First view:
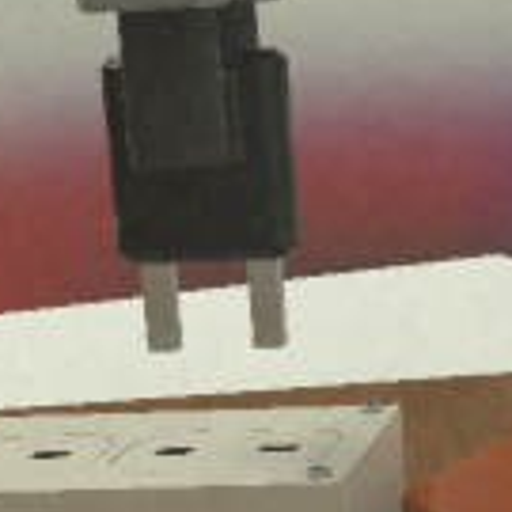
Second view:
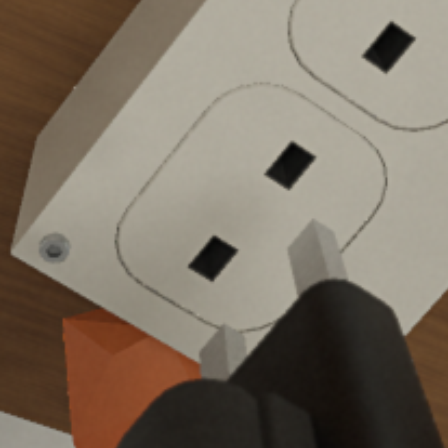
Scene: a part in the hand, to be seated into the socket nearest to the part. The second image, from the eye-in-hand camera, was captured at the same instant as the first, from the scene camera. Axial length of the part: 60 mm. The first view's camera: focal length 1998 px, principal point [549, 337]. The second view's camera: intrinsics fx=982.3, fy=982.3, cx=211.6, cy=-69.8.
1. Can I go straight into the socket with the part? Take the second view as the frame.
Yes. It's lined up and straight, so push it straight in.

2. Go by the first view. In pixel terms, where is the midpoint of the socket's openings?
[226, 449]

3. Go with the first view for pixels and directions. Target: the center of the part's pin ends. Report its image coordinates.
[218, 349]

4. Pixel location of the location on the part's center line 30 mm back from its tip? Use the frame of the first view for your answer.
[206, 203]

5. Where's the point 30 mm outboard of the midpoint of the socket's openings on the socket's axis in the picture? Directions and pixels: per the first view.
[214, 306]

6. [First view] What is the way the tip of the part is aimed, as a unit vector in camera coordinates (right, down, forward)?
[0.05, 0.98, 0.18]

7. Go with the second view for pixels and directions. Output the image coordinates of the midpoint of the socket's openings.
[251, 212]

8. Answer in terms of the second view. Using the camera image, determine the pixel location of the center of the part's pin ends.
[265, 290]

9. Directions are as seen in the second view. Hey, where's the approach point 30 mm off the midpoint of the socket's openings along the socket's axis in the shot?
[271, 329]

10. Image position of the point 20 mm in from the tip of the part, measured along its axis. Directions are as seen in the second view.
[281, 386]

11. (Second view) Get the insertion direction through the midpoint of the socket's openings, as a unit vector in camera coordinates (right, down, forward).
[-0.06, -0.28, 0.96]

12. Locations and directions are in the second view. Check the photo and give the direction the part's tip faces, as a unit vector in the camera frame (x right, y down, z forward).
[-0.06, -0.28, 0.96]

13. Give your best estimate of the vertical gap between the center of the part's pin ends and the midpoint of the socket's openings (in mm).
21 mm

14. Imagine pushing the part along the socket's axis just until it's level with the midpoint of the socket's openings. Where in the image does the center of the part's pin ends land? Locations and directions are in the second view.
[251, 213]

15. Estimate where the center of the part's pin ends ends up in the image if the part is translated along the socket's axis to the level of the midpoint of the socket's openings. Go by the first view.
[226, 449]

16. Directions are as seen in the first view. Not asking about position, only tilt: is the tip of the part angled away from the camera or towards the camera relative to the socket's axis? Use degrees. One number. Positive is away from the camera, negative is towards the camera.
0
